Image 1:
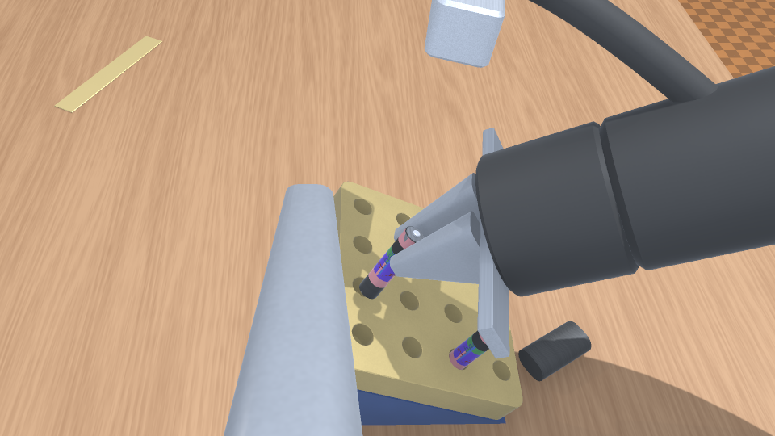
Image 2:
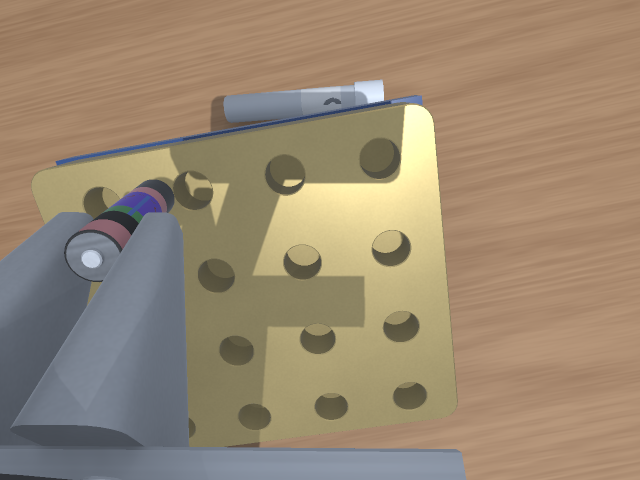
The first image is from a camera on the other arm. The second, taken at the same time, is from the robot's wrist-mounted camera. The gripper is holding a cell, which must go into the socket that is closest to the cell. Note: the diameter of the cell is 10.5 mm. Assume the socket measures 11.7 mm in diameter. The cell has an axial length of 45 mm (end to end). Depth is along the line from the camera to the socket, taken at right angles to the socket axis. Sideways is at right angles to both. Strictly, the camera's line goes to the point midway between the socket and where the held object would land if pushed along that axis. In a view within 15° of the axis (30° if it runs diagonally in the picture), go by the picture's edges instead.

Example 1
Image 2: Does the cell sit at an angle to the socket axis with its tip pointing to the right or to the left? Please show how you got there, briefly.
Tip at (155, 197)
30 mm back along its center line: (119, 232)
If it were straight, that would be at (103, 230)
The difference has a component of 15.2 px to the right
At about 4.67 px/mm, that's 15.2 / 4.67 = 3.3 mm
Its rear end leans asin(3.3 / 30) = 6° that way, so its tip points to the left
Final answer: left
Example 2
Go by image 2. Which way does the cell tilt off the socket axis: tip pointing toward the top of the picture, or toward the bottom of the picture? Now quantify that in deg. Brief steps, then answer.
Tip at (155, 197)
30 mm back along its center line: (119, 232)
If it were straight, that would be at (103, 230)
The difference has a component of 2.5 px toward the bottom of the picture
At about 4.52 px/mm, that's 2.5 / 4.52 = 0.6 mm
Its rear end leans asin(0.6 / 30) = 1° that way, so its tip points toward the top of the picture
Final answer: up, 1°
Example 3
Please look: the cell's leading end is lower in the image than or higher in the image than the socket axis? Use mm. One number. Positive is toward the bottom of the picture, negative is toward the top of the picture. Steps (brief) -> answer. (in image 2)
Tip at (155, 197), socket at (192, 191)
Gap along the axis ≈ 8.0 mm
Pushed straight in, it lands at (165, 191)
Its miss has a component of 0.2 px toward the bottom of the picture
Scale that way ≈ 3.33 px/mm
Offset = 0.2 / 3.33 = 0.1 mm
Final answer: 0.1
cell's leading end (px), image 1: (368, 290)
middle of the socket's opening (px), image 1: (363, 286)
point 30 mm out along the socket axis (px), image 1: (391, 254)
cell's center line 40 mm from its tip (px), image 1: (410, 240)
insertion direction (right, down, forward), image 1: [-0.48, 0.58, 0.65]
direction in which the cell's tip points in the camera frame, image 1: [-0.51, 0.64, 0.57]
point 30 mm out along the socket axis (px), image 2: (154, 219)
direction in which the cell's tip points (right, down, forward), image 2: [-0.10, -0.34, 0.93]
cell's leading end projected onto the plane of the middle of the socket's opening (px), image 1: (360, 298)
